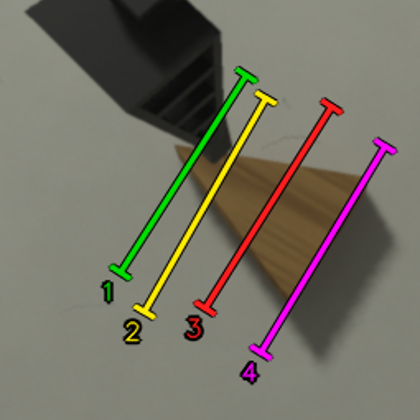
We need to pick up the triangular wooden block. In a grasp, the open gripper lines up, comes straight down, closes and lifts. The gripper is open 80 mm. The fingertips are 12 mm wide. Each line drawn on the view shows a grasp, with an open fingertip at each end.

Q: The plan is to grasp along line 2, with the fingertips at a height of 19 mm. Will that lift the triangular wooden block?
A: No.
